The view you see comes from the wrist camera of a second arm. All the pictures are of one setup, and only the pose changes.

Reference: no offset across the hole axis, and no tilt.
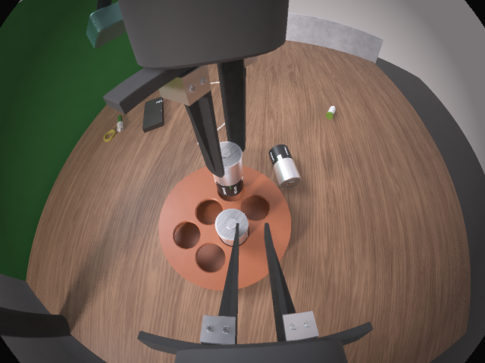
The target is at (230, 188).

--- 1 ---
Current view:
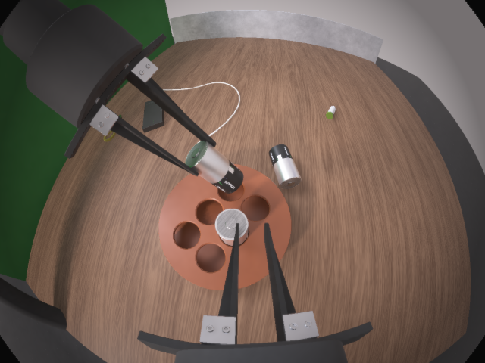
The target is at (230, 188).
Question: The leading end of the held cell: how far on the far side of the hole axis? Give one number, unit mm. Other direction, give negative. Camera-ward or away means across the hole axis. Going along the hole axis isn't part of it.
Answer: +0.2
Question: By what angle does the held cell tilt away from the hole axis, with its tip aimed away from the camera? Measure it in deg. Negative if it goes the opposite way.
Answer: -9
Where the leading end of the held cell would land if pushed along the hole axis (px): (233, 188)
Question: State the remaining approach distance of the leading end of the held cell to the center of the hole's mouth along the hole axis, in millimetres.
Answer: Hard to tell from this far: probably 3 to 27 mm. A closer look would settle it.

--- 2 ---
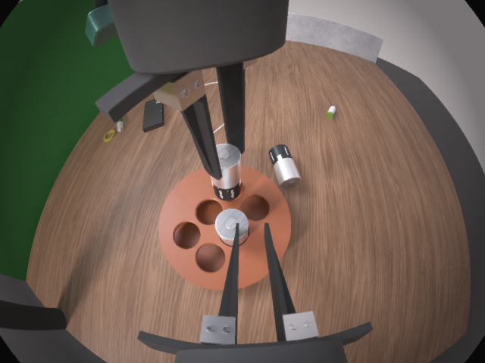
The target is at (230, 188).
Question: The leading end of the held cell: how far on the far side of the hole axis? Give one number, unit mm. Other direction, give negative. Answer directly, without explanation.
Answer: -5.8
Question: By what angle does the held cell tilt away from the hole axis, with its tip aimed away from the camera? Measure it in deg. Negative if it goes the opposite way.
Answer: -3
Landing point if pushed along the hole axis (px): (228, 193)
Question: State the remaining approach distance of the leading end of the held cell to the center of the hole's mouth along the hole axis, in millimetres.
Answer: Hard to tell from this far: probably 0 to 21 mm. A closer look would settle it.

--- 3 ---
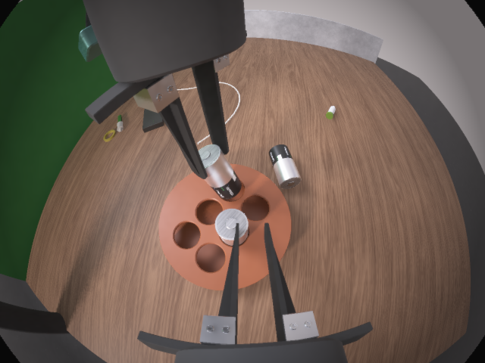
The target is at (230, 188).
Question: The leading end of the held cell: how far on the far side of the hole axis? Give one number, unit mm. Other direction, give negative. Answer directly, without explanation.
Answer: -2.6
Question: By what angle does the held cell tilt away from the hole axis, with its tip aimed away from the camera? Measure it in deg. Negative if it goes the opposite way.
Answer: -9
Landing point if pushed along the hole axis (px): (229, 190)
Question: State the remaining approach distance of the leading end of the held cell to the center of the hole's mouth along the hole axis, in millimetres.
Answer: Hard to tell from this far: probably 0 to 17 mm. A closer look would settle it.

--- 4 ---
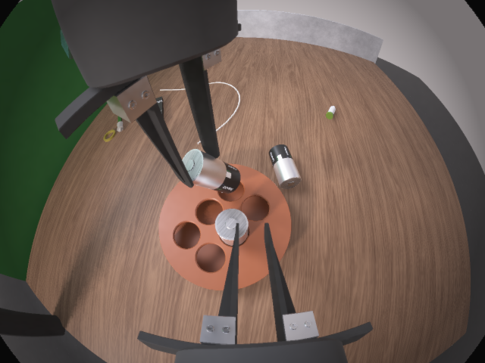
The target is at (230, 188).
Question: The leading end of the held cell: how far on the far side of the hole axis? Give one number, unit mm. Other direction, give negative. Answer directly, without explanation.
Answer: 0.0
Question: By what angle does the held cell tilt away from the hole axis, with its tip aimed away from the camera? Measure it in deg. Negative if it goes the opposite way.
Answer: +9
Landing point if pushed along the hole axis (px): (230, 188)
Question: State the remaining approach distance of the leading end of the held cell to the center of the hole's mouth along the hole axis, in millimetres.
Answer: Hard to tell from this far: probably 8 to 32 mm. A closer look would settle it.

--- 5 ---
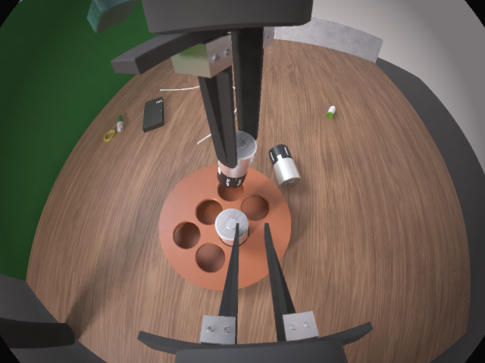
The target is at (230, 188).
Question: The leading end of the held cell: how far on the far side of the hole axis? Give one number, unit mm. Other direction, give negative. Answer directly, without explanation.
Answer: +2.9
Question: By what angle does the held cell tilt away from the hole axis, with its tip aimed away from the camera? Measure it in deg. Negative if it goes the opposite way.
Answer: +6
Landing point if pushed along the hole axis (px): (232, 186)
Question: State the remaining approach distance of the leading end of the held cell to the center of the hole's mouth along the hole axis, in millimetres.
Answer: Hard to tell from this far: probably 11 to 35 mm. A closer look would settle it.

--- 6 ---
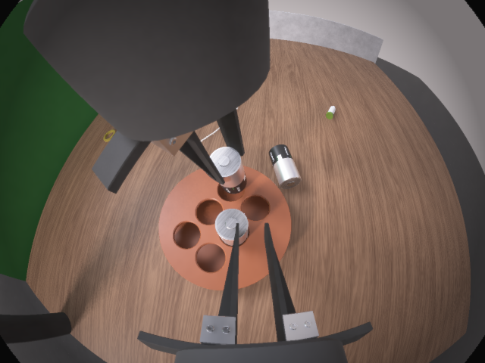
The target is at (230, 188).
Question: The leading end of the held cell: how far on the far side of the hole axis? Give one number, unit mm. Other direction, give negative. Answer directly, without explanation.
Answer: +6.6
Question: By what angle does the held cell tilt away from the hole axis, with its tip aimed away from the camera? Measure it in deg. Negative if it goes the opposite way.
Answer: +10
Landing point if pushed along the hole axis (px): (234, 183)
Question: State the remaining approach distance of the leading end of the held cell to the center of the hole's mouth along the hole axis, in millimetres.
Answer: Hard to tell from this far: probably 0 to 15 mm. A closer look would settle it.

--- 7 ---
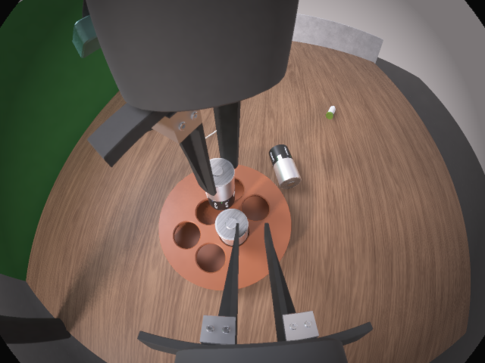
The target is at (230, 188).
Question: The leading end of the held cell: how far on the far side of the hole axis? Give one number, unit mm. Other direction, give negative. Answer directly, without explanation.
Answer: -11.6
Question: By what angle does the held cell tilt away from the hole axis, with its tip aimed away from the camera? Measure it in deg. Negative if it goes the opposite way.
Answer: +1
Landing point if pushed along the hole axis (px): (222, 199)
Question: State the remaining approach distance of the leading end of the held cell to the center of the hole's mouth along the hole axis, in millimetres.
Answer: Hard to tell from this far: probably 0 to 12 mm. A closer look would settle it.
